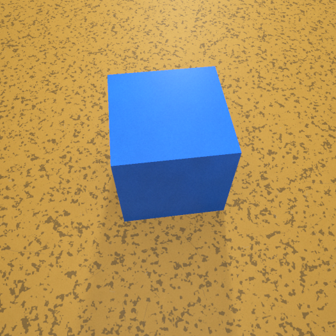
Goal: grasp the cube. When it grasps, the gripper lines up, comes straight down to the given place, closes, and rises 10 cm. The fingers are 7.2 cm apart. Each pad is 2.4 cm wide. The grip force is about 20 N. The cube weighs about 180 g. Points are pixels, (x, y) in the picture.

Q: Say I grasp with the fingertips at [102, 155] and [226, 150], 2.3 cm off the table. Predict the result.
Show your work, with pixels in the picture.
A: Way in: clear.
The fingers overlap it by 3.6 cm from their tips.
Width at the pads: 5.9 cm
Once gripped, the pads press on it head-on.
Weight: about 180 g
Center of mass: [168, 145], 0.1 cm horizontally from the middle of where it's gripped
The pads can hold that.
Answer: It's held firmly, and lifts cleanly.
